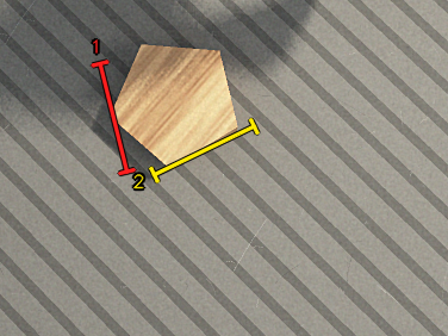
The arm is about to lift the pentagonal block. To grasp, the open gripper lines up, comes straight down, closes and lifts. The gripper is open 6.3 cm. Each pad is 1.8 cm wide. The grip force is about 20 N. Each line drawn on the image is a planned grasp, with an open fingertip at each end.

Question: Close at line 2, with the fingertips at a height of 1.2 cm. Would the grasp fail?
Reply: No
